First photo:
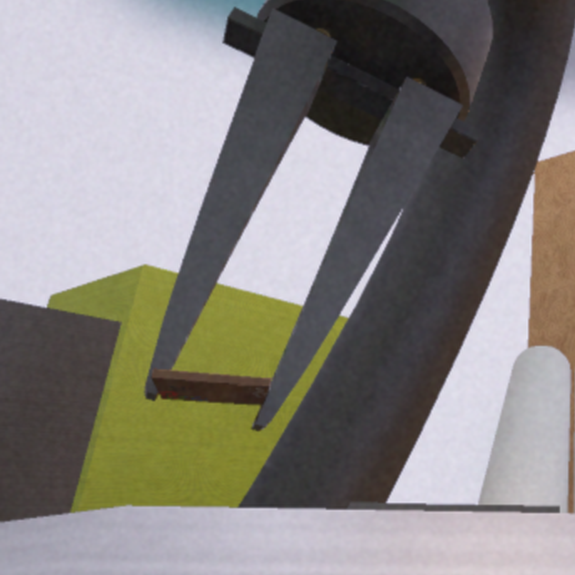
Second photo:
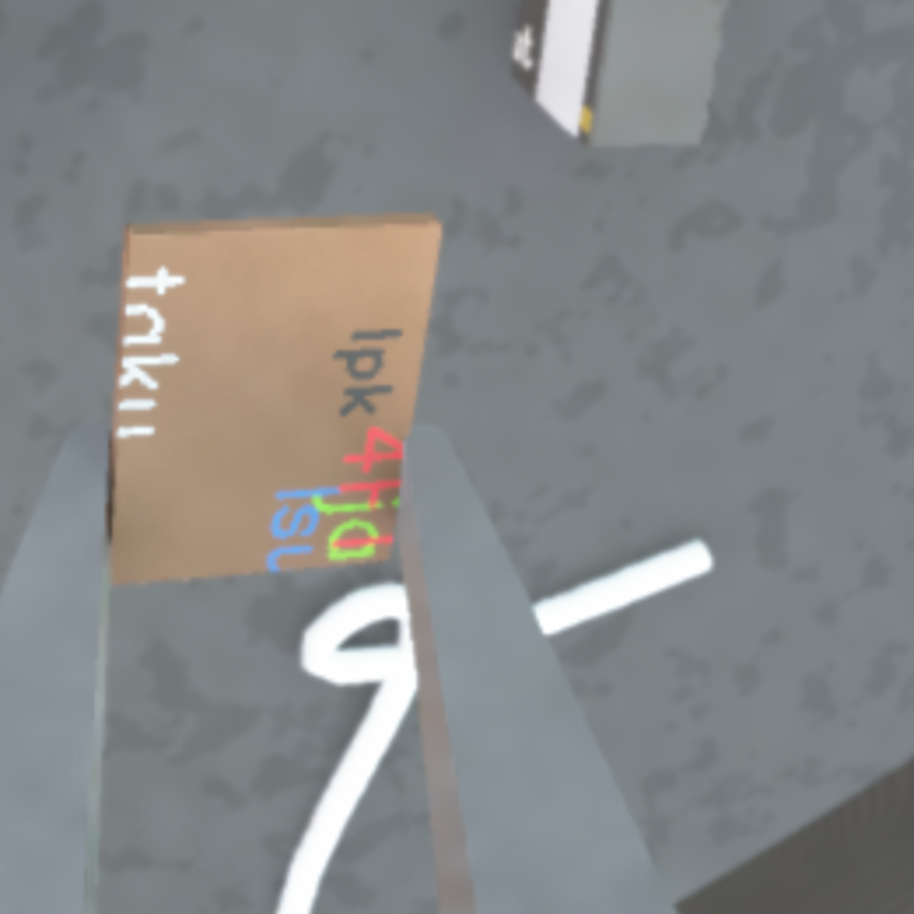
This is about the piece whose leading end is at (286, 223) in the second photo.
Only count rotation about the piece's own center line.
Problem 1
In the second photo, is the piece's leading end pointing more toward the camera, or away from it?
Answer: Toward
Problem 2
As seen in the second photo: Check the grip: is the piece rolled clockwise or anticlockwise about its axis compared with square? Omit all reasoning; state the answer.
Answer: Anticlockwise
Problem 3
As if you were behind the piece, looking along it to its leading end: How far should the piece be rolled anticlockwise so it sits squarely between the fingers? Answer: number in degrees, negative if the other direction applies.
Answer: 13
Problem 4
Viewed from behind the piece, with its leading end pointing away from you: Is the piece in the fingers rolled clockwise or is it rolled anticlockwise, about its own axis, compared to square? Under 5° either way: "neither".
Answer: Clockwise
